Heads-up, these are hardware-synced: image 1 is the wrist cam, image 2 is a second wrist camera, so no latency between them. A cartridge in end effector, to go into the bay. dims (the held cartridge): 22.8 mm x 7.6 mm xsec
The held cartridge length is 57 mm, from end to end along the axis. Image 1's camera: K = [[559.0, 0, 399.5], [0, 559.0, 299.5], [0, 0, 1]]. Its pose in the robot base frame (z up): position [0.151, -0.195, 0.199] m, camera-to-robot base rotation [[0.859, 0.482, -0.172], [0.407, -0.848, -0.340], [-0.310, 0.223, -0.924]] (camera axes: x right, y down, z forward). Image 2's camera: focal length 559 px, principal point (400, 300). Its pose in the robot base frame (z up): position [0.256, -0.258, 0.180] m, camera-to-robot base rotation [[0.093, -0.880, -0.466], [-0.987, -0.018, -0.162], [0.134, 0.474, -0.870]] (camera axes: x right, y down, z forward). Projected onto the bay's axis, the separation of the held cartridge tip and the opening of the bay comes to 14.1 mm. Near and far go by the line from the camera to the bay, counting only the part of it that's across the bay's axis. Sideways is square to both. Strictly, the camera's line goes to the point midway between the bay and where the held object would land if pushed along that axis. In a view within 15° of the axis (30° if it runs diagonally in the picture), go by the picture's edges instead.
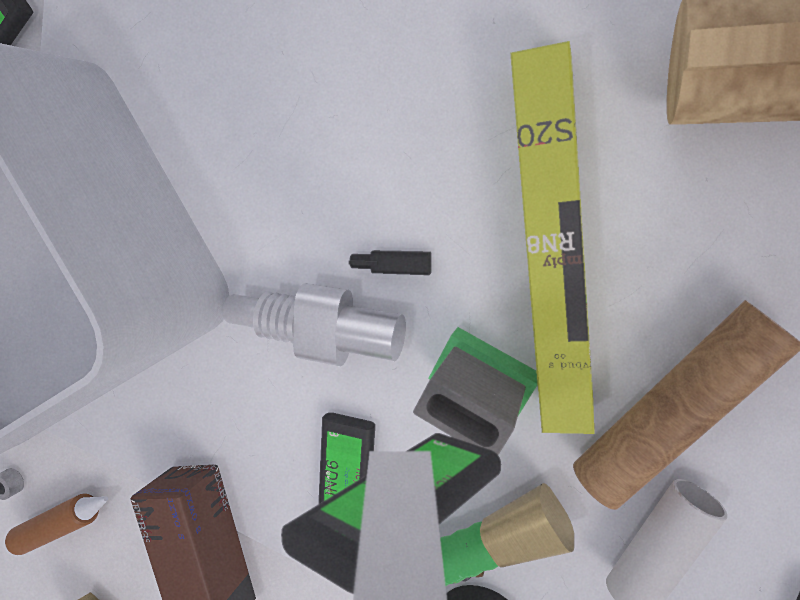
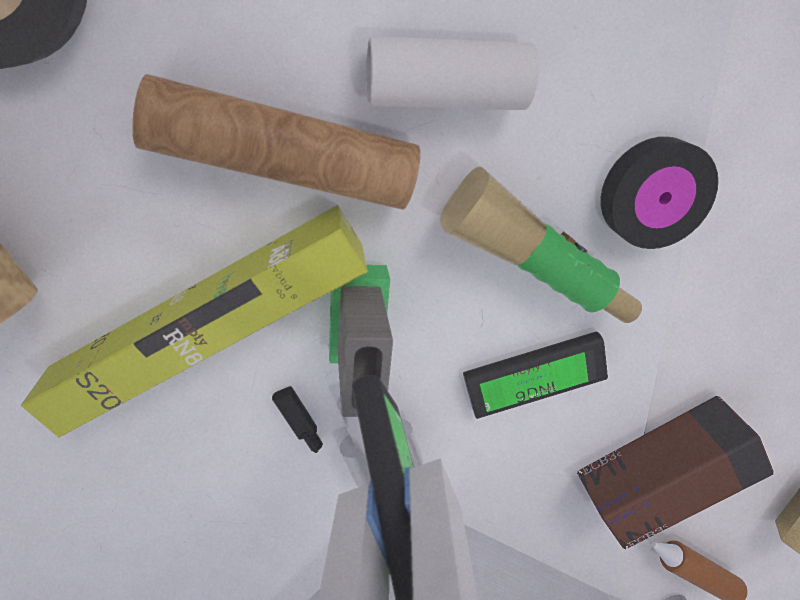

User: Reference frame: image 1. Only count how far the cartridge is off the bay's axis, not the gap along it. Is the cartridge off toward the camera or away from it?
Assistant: away

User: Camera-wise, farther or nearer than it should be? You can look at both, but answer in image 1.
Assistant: Farther

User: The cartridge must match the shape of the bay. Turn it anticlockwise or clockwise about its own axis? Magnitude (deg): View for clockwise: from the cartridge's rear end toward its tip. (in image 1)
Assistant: 26° clockwise

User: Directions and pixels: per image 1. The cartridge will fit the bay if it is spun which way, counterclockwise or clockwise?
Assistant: clockwise

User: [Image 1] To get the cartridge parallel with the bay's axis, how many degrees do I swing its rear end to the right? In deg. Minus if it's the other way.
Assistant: +19

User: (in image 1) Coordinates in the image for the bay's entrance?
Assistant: (462, 420)

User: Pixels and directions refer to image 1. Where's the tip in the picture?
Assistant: (465, 453)

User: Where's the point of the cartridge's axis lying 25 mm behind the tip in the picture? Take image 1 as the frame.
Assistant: (411, 491)

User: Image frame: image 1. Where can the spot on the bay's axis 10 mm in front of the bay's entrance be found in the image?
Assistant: (454, 435)

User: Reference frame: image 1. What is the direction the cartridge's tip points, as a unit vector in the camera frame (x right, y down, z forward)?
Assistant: [0.62, -0.17, 0.77]

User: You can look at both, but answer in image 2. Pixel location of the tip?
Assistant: (375, 396)

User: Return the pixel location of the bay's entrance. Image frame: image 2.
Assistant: (366, 379)

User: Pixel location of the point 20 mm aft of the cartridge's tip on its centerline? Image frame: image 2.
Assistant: (391, 463)

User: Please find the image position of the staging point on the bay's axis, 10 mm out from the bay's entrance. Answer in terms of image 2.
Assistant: (369, 400)

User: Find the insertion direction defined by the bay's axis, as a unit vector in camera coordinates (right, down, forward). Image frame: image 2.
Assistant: [-0.13, -0.47, 0.87]

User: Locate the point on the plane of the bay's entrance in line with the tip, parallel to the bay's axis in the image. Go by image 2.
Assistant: (371, 366)

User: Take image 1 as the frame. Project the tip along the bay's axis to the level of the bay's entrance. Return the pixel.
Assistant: (474, 431)
